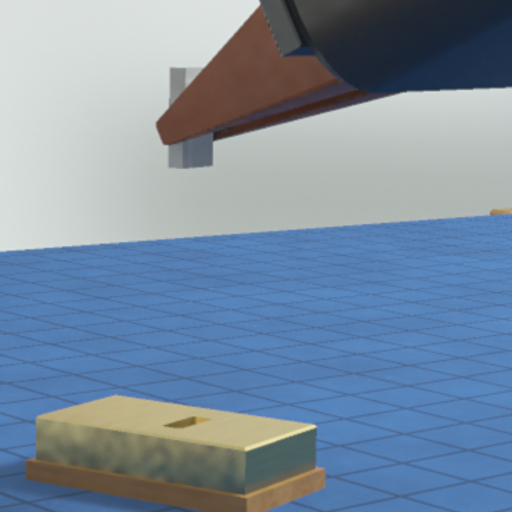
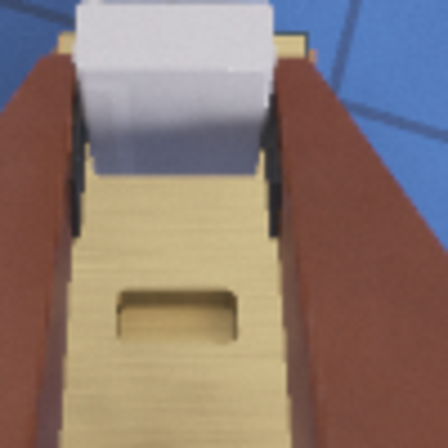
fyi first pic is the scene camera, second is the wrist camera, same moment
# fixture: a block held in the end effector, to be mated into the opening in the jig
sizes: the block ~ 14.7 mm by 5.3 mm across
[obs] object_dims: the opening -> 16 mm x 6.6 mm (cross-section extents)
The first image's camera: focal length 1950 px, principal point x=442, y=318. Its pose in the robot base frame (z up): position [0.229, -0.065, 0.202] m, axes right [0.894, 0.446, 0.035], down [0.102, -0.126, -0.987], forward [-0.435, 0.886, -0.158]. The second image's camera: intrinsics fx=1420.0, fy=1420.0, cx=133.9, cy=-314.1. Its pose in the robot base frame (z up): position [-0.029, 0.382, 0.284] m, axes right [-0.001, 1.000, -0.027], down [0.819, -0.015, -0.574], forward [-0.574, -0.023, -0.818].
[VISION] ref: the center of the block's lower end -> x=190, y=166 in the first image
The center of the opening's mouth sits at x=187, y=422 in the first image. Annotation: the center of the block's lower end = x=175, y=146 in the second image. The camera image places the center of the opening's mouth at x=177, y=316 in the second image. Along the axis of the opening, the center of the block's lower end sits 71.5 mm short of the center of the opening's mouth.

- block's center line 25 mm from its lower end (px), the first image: x=192, y=74
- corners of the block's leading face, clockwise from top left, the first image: x=166, y=167, x=197, y=164, x=213, y=166, x=183, y=169
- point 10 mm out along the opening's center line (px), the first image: x=187, y=387
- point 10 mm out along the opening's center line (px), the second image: x=176, y=299
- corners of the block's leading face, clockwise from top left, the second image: x=94, y=117, x=256, y=118, x=258, y=177, x=92, y=176
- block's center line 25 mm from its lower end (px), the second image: x=174, y=45
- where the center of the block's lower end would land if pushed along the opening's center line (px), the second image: x=176, y=315
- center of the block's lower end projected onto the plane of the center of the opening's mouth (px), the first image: x=186, y=422
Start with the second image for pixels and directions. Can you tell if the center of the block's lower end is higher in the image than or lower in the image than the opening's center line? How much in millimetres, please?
higher, 0.1 mm
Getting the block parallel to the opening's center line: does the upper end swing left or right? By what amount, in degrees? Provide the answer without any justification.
0°
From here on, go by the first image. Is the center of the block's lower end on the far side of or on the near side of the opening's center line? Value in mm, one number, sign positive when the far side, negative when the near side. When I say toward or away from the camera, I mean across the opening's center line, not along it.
0.1
